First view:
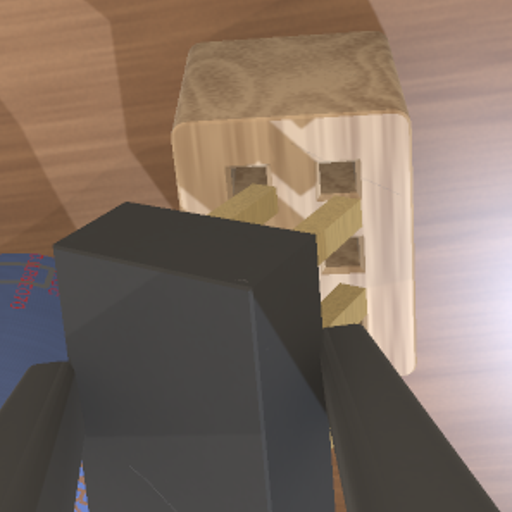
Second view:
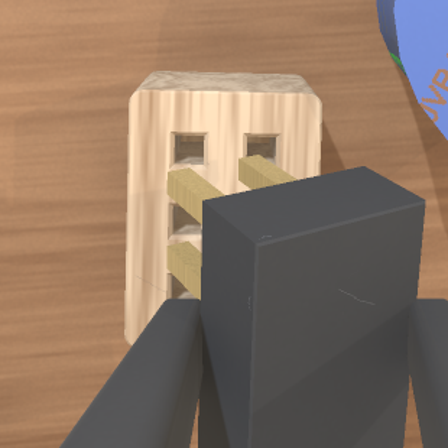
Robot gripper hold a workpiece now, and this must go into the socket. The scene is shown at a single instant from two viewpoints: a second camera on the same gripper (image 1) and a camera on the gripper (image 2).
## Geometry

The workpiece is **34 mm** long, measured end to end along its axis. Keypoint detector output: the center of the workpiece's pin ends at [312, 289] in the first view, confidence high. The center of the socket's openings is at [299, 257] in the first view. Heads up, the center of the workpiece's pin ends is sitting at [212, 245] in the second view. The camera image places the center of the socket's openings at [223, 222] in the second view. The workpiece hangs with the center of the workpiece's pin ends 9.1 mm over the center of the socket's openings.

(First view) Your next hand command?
Swing the workpiece's back end 29° right and 8° away from the camera, pivoting on its leading end. Turn it 3° clockwise, as seen from its back end. Shift the workpiece 1.5 mm left and 1.1 mm away from the camera. Then guide it straight in.
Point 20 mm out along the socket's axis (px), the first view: [302, 351]
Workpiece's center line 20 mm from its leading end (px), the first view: [232, 364]
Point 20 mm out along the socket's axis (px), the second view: [222, 262]
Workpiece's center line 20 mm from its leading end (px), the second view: [280, 305]
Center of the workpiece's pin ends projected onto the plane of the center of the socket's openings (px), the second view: [213, 228]
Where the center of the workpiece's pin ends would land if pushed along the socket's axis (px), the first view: [309, 250]
